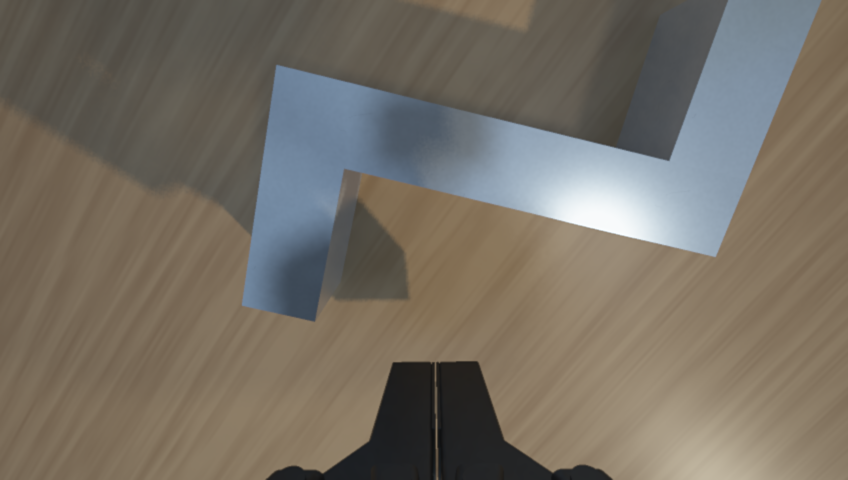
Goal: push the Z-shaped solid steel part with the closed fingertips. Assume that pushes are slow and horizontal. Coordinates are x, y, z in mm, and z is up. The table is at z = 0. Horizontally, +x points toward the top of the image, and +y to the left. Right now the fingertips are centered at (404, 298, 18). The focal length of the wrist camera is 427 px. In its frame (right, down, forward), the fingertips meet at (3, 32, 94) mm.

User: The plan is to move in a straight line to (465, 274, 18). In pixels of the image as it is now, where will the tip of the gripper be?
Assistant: (569, 92)

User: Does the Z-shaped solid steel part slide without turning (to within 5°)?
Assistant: No.

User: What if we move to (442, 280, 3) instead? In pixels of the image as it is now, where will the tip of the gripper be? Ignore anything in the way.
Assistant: (514, 201)

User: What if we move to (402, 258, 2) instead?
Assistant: (593, 357)
